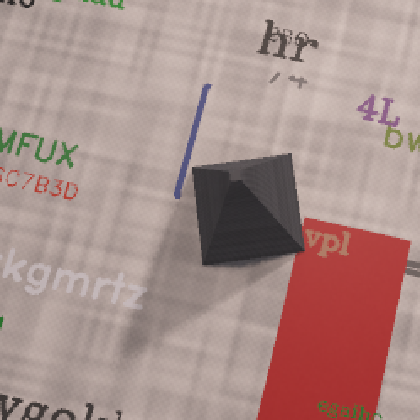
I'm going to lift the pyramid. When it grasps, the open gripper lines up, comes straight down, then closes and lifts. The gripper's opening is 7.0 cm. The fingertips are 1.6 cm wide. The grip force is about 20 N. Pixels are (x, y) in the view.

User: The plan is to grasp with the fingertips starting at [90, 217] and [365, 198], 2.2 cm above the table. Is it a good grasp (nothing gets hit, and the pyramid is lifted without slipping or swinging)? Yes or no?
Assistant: Yes
